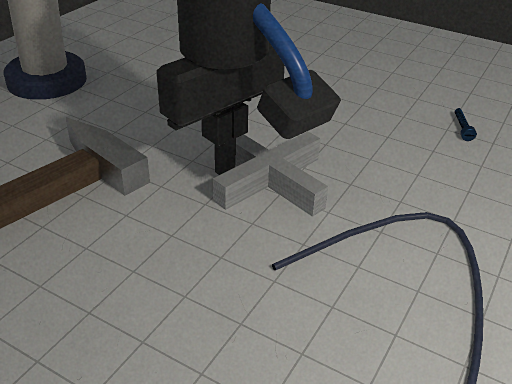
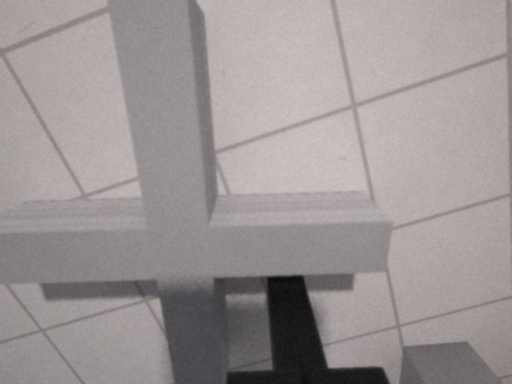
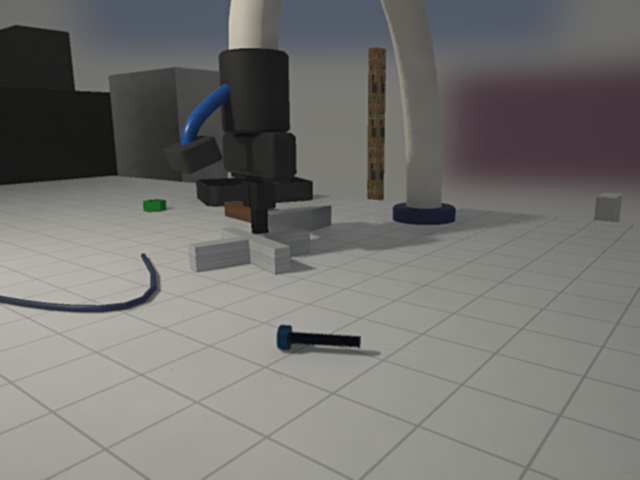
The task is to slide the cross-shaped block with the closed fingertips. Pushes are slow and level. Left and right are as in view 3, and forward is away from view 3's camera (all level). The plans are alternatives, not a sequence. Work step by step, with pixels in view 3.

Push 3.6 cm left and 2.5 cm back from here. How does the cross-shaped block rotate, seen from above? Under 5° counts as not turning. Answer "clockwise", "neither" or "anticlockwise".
Center of mass: (252, 248)
Path: (260, 245) to (224, 251)
Looking along the push, its line passes 3.1 cm right of the center of mass.
Pushing on the right turns it counterclockwise.
Answer: anticlockwise

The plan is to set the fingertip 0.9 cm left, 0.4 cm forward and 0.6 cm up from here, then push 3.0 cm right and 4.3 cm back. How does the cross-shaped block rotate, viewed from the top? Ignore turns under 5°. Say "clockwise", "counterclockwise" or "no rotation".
Center of mass: (252, 248)
Path: (252, 239) to (276, 248)
Looking along the push, its line passes 2.0 cm left of the center of mass.
Pushing on the left turns it clockwise.
Answer: clockwise

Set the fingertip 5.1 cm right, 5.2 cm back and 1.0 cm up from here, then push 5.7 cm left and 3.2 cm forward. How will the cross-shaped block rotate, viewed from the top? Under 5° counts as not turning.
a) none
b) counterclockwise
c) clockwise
Center of mass: (252, 248)
Path: (305, 247) to (252, 241)
Looking along the push, its line passes 1.6 cm right of the center of mass.
Pushing on the right turns it counterclockwise.
Answer: b
